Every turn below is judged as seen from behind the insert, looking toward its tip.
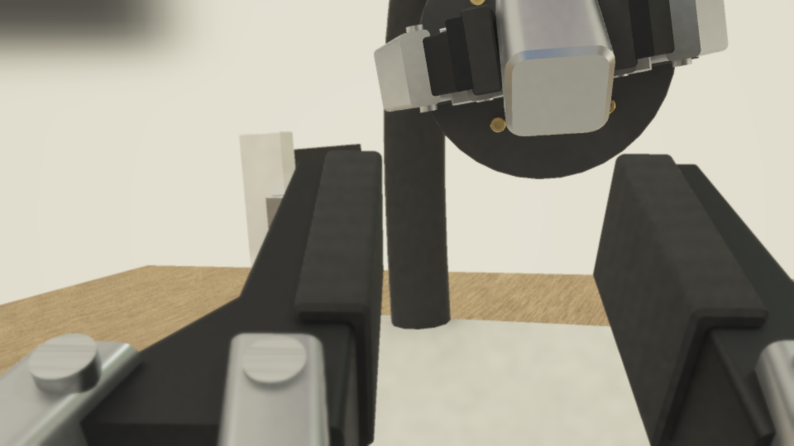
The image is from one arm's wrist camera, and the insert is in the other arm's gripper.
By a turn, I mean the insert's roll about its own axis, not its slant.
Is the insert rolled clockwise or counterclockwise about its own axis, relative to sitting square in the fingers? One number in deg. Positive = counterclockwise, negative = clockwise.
8
